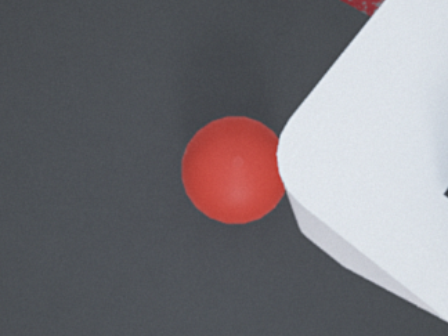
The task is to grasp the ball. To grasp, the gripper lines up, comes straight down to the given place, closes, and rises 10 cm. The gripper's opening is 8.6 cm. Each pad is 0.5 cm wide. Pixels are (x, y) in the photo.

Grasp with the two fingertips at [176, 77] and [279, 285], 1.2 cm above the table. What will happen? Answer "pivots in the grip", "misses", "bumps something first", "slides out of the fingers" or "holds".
holds
